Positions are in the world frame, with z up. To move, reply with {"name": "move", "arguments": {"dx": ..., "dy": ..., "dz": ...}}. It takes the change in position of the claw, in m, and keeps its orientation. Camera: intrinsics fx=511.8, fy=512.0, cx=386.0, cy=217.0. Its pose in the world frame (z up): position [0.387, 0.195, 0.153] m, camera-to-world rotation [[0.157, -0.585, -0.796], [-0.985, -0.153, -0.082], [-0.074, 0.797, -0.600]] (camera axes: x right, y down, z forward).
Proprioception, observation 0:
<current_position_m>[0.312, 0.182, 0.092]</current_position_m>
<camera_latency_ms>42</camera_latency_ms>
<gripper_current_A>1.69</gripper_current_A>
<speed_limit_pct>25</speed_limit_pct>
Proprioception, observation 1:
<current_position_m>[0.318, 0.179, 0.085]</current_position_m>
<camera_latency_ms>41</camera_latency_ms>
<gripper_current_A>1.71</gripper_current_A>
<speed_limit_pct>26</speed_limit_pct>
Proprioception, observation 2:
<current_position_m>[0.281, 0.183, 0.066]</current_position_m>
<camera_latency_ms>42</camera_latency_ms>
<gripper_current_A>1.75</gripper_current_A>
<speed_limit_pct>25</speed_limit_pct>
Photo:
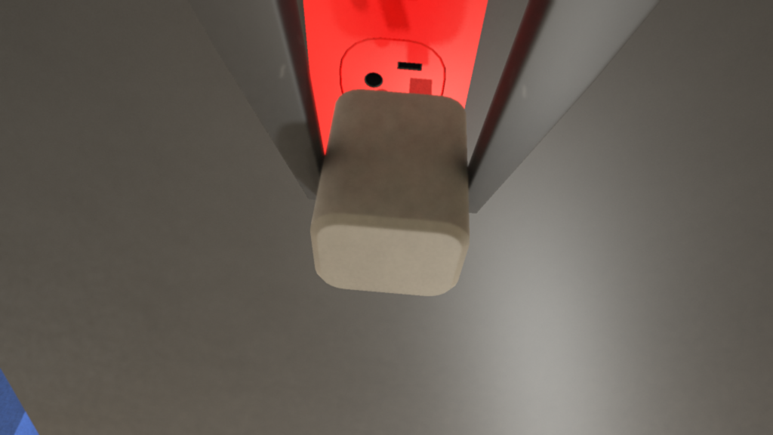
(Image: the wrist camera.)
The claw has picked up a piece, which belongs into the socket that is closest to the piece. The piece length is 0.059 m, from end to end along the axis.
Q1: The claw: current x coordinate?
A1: 0.281 m
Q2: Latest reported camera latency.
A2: 42 ms
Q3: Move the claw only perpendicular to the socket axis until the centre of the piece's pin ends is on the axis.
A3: {"name": "move", "arguments": {"dx": -0.004, "dy": 0.003, "dz": 0.000}}
